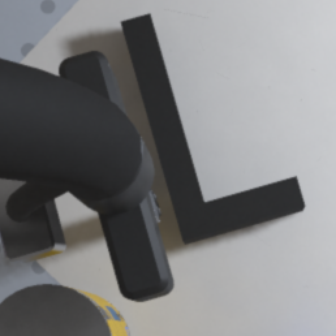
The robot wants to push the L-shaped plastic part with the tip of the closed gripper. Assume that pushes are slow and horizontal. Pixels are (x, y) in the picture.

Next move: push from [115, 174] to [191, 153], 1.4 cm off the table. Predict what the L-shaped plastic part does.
It slides along with almost no turn.
